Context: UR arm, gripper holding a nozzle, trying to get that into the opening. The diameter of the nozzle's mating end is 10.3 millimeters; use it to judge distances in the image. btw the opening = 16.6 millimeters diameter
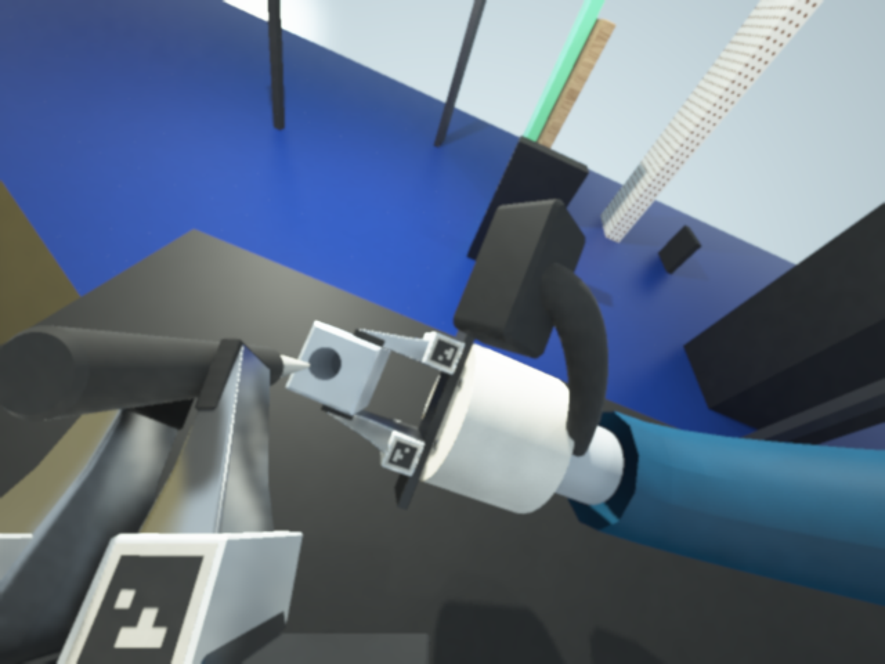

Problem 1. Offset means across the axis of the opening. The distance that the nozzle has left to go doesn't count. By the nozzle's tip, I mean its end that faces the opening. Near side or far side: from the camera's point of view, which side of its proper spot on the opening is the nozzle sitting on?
Far side

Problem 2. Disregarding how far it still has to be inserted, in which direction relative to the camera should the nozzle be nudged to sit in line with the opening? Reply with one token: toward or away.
toward
